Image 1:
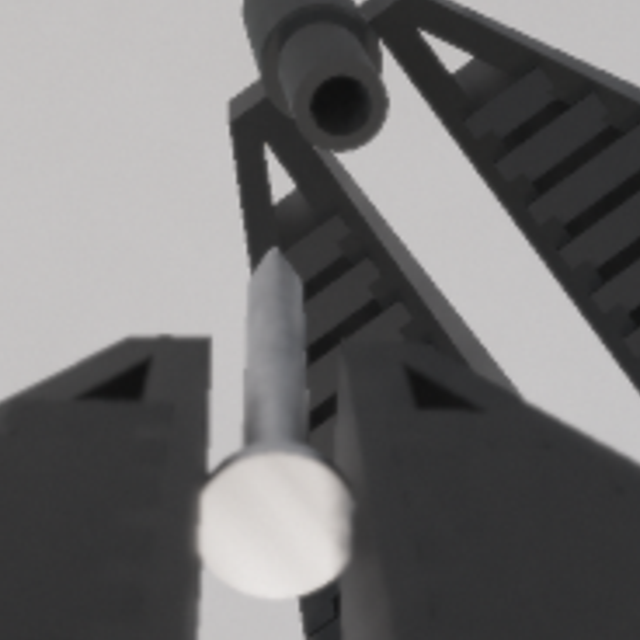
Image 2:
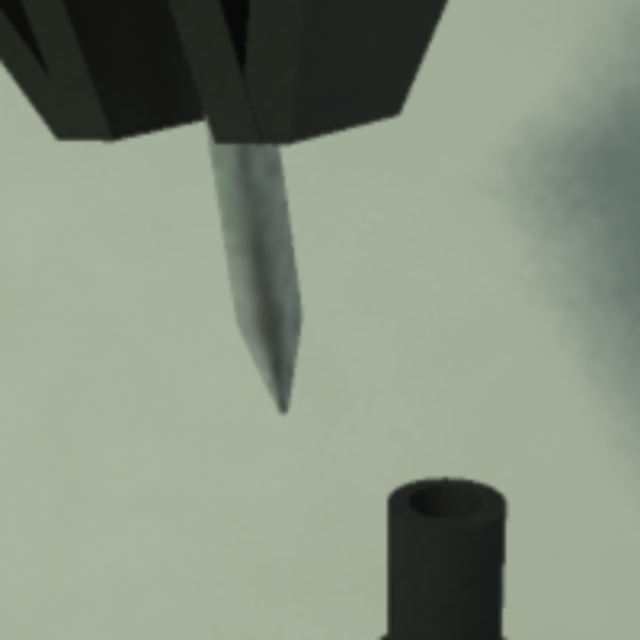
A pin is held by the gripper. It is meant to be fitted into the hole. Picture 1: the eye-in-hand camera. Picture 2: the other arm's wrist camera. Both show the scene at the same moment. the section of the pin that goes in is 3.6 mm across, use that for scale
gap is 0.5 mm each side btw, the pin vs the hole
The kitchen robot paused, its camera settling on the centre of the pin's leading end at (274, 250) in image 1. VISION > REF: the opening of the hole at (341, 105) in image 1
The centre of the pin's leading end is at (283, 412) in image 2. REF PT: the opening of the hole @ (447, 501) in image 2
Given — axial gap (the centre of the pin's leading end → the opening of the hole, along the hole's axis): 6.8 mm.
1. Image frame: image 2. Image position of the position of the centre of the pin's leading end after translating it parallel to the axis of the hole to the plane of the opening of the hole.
(286, 524)

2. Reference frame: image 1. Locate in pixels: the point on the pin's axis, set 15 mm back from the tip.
(275, 372)

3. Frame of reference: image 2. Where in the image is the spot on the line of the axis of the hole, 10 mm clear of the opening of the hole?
(450, 341)

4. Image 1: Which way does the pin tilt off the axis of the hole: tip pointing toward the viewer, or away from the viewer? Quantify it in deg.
toward, 2°

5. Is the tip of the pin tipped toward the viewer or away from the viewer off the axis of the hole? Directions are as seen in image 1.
toward

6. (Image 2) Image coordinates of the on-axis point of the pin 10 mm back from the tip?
(257, 236)

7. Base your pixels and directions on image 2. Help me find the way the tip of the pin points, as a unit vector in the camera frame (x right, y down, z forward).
[0.10, 0.94, 0.31]

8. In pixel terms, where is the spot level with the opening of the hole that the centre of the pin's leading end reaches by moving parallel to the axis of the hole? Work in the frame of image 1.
(265, 213)

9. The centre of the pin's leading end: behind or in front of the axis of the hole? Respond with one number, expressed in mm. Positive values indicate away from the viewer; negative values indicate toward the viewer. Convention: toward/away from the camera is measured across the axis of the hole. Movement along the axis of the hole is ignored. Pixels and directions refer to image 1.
5.9

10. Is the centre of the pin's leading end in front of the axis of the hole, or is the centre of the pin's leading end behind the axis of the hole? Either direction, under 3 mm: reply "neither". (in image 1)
behind

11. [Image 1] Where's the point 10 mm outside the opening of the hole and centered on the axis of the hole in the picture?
(363, 152)

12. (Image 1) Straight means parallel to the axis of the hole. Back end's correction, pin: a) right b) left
a

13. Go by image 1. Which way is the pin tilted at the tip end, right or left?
Right
